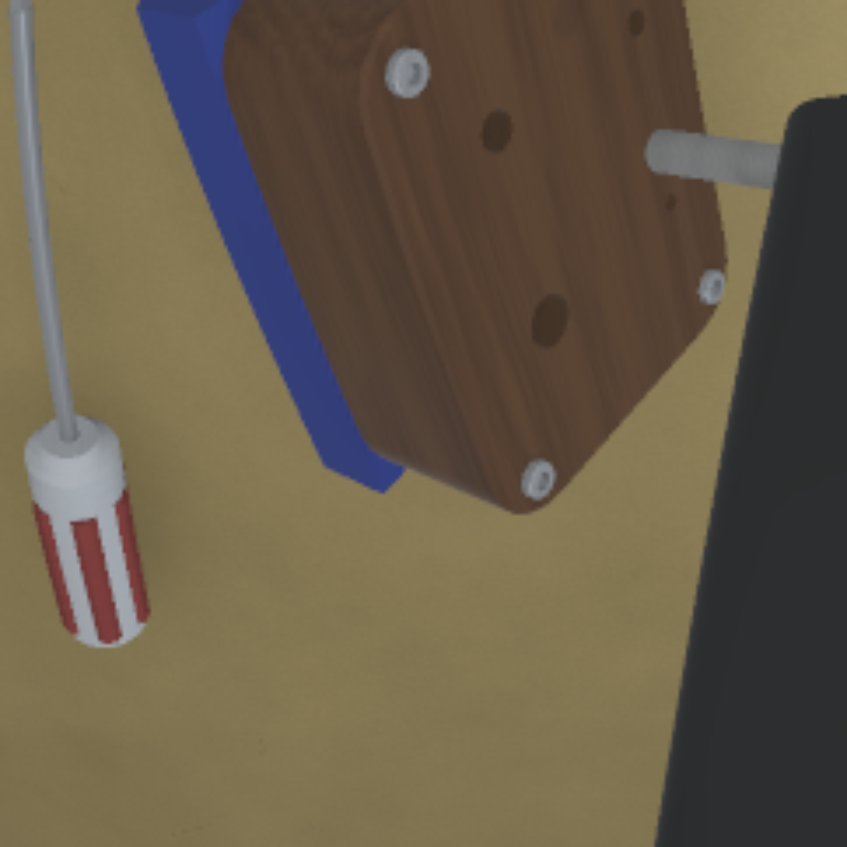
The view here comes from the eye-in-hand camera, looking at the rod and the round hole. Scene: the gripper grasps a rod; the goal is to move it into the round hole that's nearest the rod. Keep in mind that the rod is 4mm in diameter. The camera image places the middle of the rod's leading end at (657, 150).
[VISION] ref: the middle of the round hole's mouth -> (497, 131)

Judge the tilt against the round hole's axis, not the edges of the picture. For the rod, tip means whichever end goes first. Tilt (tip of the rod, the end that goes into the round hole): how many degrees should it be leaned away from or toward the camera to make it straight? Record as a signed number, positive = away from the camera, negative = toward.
-5°
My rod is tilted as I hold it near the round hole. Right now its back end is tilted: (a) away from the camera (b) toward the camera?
b
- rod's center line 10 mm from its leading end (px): (744, 162)
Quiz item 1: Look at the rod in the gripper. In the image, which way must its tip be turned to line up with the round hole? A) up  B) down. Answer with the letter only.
A
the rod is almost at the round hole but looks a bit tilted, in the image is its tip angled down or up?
its tip is angled down.
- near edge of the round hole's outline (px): (482, 128)
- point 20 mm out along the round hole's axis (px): (669, 169)
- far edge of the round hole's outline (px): (511, 134)
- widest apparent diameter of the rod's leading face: 43 px
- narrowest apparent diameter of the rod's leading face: 27 px
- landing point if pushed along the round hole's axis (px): (547, 126)
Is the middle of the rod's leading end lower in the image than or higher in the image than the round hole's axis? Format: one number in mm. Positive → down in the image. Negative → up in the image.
-1.4
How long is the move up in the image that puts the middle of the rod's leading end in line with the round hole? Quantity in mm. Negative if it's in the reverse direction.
-1.4
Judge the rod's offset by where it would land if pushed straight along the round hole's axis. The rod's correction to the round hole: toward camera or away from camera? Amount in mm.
Toward camera, 7.2 mm.
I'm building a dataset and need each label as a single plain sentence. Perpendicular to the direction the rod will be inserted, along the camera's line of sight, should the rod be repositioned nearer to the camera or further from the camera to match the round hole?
It should be repositioned nearer to the camera.
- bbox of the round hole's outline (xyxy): [481, 108, 512, 153]
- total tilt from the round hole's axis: 6°
